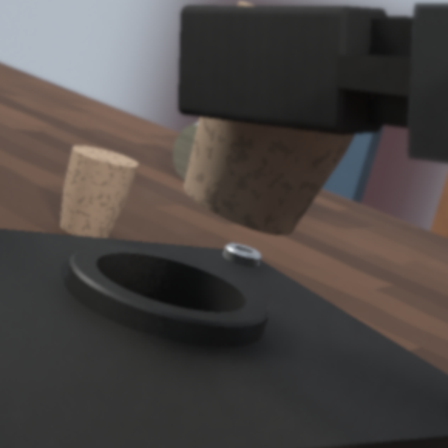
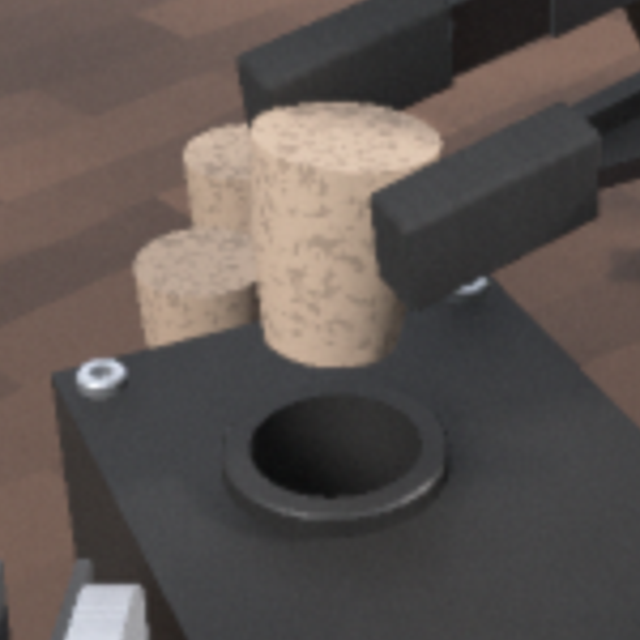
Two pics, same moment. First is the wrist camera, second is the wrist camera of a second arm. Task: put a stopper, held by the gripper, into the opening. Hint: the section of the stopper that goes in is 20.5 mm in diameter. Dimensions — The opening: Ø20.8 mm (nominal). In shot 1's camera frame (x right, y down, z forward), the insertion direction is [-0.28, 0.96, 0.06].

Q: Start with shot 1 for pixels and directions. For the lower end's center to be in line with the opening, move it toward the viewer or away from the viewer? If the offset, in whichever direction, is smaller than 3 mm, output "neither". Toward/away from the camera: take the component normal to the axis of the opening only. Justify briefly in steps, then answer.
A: Shot 1: lower end at (238, 207), opening at (172, 280)
Shot 2: lower end at (330, 335), opening at (335, 444)
Let g be the gap along the axis, d the offset away from shot 1's camera, and s the offset to the right in shot 1
s ≈ 5.8 mm
In shot 1 it looks 11.7 mm out along the axis: 0.96 g + 0.28 d - 0.01 s = 11.7
In shot 2 it looks -0.1 mm across the axis (right is positive): -0.96 d + 0.29 s = -0.1
Solving: g = 11.7 mm, d = 1.9 mm
Answer: neither

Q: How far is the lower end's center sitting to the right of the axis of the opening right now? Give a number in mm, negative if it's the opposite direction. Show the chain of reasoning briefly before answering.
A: Lower end at (238, 207), opening at (172, 280)
Gap along the axis ≈ 11.7 mm
Pushed straight in, it lands at (214, 289)
Its miss has a component of 43.1 px to the right
Scale that way ≈ 7.38 px/mm
Offset = 43.1 / 7.38 = 5.8 mm
Answer: 5.8

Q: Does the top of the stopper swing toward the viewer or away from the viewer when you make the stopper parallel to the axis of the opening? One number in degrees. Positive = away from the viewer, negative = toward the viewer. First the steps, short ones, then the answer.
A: Lower end at (238, 207)
10 mm back along its center line: (267, 141)
If it were straight, that would be at (259, 137)
The difference has a component of 0.6 px toward the viewer
At about 0.86 px/mm, that's 0.6 / 0.86 = 0.7 mm
Its top leans asin(0.7 / 10) = 4° that way, so its lower end points away from the viewer
Answer: 4

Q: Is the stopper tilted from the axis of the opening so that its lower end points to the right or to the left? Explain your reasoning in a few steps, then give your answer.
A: Lower end at (238, 207)
10 mm back along its center line: (267, 141)
If it were straight, that would be at (259, 137)
The difference has a component of 8.7 px to the right
At about 7.41 px/mm, that's 8.7 / 7.41 = 1.2 mm
Its top leans asin(1.2 / 10) = 7° that way, so its lower end points to the left
Answer: Left
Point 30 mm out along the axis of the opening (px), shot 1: (234, 67)
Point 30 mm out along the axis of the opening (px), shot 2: (327, 228)
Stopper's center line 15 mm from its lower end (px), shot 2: (339, 221)
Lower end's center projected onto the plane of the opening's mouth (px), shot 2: (333, 414)
